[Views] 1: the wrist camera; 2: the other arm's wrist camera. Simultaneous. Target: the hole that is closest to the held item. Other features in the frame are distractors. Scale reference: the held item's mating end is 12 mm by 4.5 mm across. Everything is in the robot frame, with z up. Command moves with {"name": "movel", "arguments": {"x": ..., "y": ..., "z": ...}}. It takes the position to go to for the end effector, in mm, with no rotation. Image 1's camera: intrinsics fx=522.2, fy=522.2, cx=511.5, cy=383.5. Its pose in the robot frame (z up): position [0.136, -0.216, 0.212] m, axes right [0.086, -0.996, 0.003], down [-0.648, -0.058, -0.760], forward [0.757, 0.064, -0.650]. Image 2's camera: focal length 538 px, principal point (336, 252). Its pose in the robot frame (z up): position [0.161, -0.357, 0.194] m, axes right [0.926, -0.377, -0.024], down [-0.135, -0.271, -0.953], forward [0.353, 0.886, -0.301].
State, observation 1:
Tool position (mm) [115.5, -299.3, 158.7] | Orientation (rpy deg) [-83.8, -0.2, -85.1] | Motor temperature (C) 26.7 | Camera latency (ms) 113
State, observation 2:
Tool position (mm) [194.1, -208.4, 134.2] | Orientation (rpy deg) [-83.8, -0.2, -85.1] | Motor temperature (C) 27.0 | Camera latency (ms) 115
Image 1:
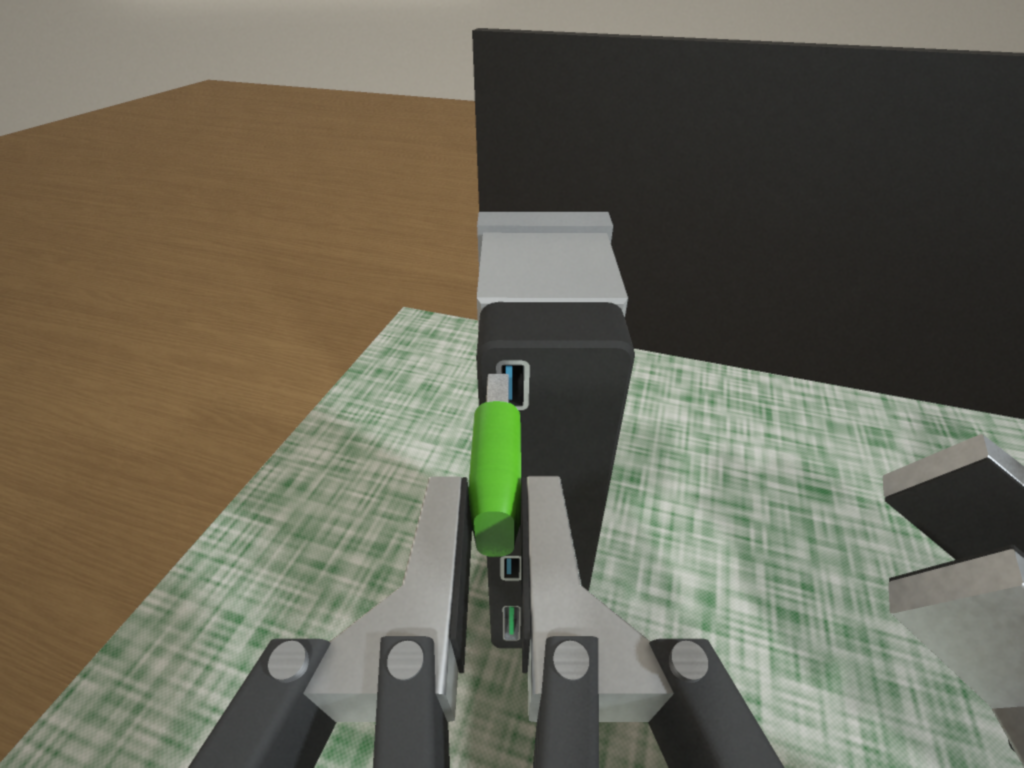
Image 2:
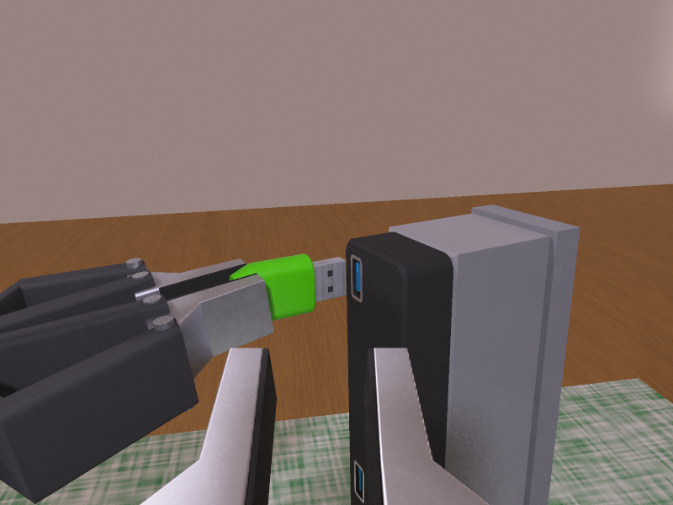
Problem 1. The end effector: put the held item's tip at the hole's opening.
{"name": "movel", "arguments": {"x": 197.5, "y": -211.3, "z": 133.8}}

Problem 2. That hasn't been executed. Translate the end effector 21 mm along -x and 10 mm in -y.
{"name": "movel", "arguments": {"x": 173.1, "y": -218.4, "z": 134.2}}

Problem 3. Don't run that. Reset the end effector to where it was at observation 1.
{"name": "movel", "arguments": {"x": 115.5, "y": -299.3, "z": 158.7}}
